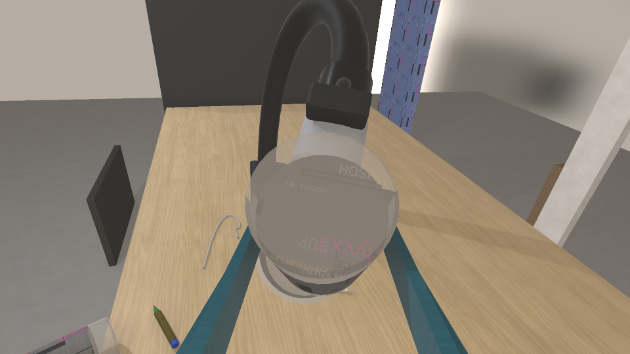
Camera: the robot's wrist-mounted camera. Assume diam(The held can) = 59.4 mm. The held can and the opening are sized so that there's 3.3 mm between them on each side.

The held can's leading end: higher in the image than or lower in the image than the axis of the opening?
lower

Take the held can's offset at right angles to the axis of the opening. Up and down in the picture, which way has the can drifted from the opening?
Down

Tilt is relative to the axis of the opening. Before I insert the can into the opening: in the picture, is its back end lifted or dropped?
Lifted

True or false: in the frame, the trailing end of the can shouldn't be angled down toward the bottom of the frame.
False

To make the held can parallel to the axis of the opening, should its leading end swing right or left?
left

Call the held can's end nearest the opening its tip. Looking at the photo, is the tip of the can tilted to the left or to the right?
To the right.

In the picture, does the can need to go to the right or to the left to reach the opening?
It needs to go to the left.

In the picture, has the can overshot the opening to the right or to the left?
It has overshot to the right.
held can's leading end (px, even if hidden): (321, 251)
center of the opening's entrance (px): (304, 250)
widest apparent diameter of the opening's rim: 92 px
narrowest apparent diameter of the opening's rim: 90 px
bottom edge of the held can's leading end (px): (322, 293)
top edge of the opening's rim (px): (304, 205)
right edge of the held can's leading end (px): (360, 251)
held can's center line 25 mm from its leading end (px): (321, 244)
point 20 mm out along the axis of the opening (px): (303, 247)

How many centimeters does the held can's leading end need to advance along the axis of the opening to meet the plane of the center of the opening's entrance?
Unclear from nearly end-on: about 0.00 to 1.10 cm. A look from the side would help.
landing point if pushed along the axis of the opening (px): (321, 252)
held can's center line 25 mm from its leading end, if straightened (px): (322, 248)
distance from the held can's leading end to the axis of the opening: 1.25 cm
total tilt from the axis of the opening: 6 degrees
